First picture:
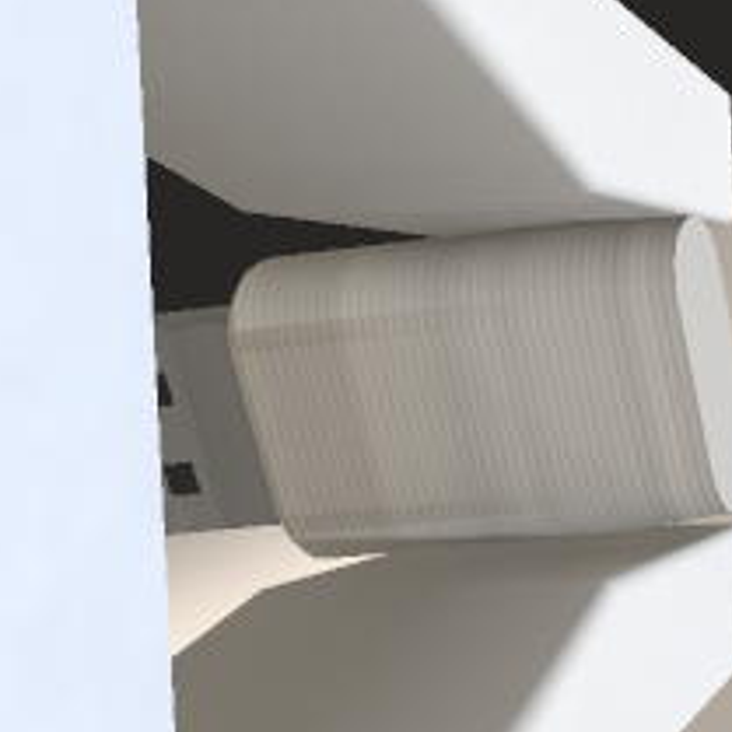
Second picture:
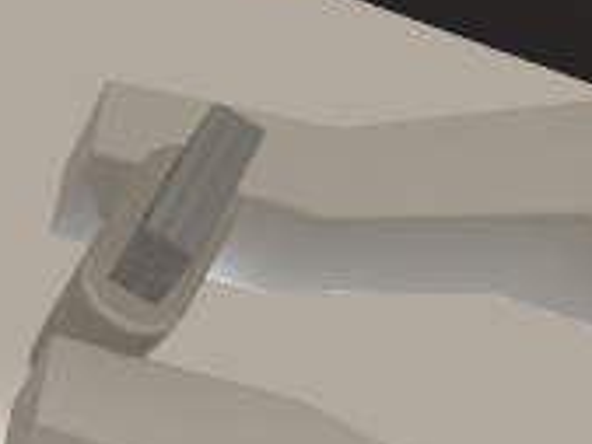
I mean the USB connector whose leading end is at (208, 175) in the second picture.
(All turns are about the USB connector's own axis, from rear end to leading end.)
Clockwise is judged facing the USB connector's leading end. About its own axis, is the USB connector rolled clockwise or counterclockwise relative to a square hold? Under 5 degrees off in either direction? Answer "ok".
Clockwise
